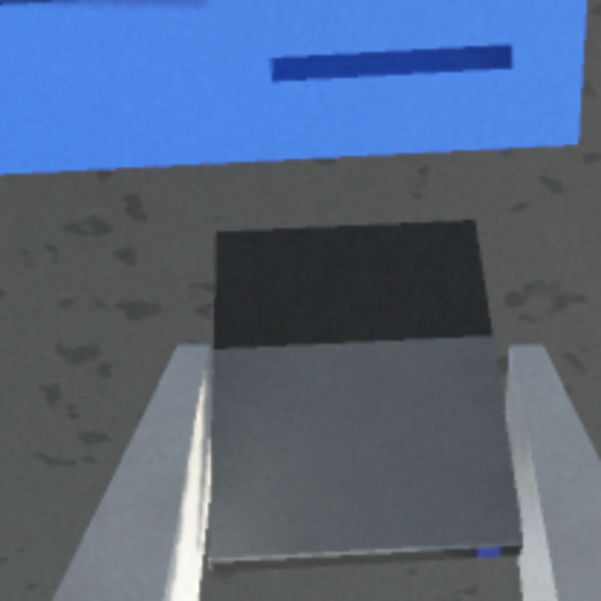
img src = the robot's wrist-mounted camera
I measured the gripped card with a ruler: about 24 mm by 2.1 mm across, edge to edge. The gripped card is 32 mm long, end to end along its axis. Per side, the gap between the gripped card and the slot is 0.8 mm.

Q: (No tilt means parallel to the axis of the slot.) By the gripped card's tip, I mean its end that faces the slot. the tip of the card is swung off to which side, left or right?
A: left
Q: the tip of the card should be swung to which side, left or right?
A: right
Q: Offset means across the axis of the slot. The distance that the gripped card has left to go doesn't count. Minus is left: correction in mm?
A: 4.5 mm
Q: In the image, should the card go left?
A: No
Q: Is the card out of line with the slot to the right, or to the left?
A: left
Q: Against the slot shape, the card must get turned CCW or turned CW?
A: CCW
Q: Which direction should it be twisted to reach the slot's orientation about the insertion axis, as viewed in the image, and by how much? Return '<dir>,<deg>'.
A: counterclockwise,4
